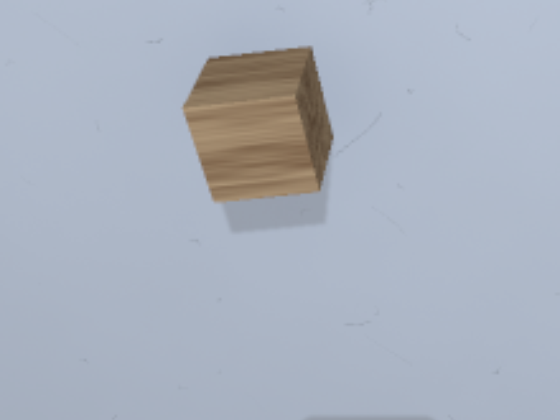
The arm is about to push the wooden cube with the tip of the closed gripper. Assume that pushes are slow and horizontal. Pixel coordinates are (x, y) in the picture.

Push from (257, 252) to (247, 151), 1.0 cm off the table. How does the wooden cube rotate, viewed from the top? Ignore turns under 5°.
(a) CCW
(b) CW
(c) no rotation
b

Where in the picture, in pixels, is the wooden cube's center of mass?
(263, 123)
